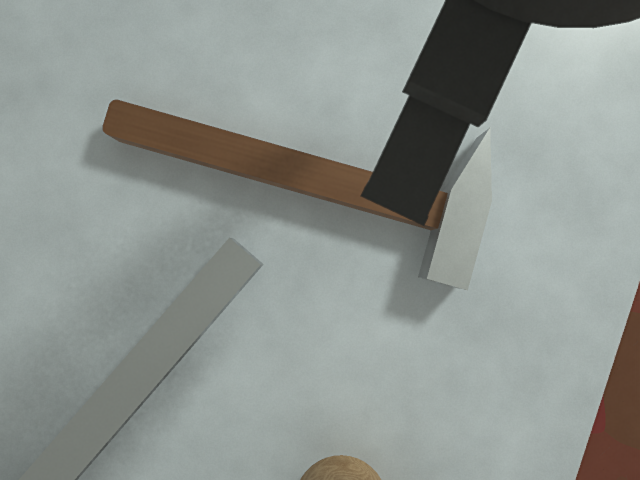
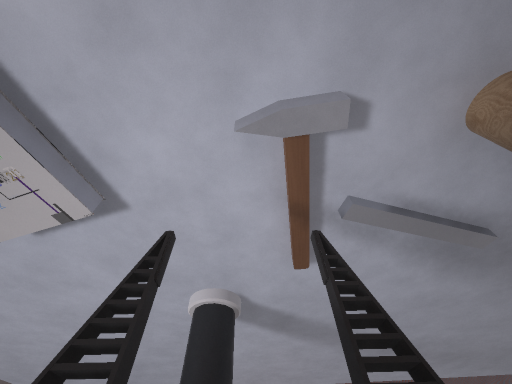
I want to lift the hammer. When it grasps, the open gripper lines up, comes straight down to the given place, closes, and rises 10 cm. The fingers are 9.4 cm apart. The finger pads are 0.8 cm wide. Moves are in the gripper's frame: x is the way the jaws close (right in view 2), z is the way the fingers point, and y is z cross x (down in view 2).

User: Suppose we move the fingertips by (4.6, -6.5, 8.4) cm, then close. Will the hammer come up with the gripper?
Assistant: No.
